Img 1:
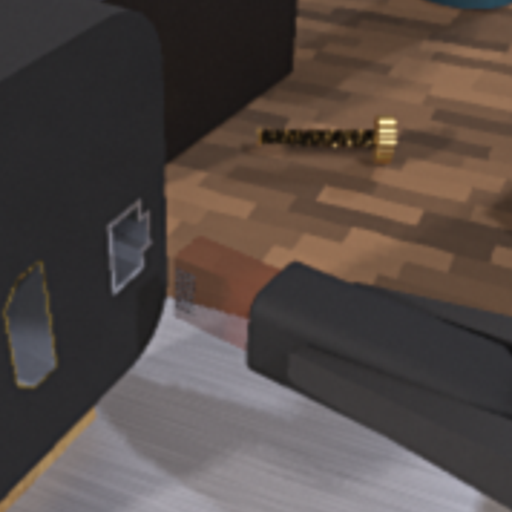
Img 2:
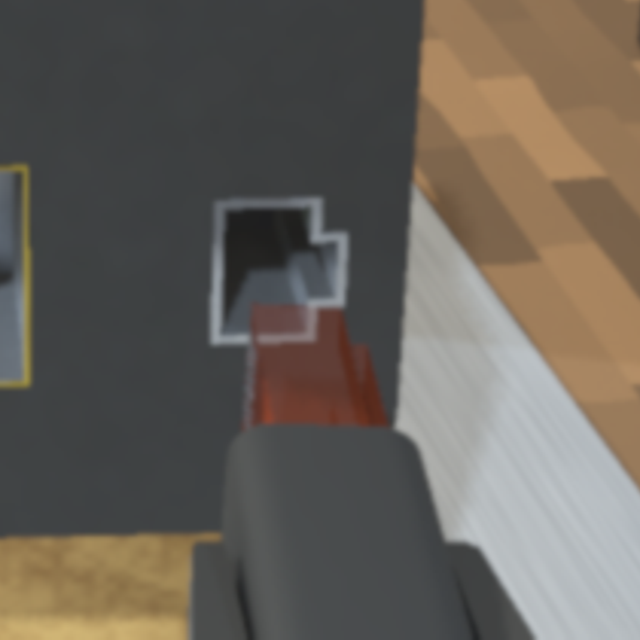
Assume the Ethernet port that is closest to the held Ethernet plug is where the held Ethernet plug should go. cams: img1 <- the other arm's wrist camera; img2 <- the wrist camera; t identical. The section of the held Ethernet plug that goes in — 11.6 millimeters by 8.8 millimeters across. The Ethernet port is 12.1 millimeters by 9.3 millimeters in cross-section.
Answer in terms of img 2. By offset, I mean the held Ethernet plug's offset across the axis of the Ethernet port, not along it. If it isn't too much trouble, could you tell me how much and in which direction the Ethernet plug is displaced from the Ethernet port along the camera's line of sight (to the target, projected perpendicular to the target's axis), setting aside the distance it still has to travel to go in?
0.9 mm away from the camera

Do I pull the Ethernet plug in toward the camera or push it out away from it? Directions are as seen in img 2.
Pull it in toward the camera, 0.9 mm.

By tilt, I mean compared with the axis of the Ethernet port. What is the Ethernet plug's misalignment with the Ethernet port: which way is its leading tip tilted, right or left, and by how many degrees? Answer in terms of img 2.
Right, 3 degrees
